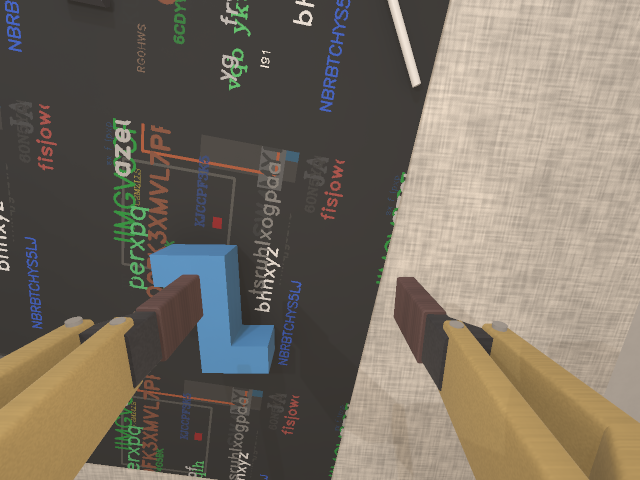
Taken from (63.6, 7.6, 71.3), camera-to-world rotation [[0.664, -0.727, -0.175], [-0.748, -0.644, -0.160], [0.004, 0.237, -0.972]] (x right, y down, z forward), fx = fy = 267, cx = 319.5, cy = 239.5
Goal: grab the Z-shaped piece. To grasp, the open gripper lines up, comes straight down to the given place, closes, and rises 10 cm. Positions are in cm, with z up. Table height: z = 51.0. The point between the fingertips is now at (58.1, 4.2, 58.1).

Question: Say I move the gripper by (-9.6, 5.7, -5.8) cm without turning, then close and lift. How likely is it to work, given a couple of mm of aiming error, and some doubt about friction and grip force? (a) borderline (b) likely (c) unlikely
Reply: a

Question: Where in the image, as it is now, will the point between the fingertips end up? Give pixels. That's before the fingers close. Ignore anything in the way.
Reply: (167, 303)

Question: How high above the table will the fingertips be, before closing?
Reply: 1.3 cm
